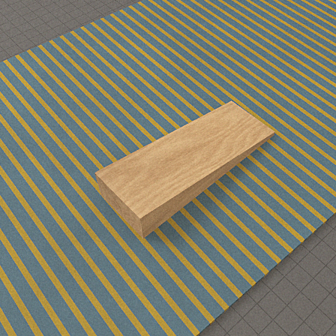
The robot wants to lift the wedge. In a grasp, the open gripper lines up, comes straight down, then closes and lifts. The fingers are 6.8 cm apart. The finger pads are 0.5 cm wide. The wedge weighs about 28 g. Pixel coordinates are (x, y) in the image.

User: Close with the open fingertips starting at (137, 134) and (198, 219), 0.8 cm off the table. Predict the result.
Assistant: It's held firmly, and lifts cleanly.
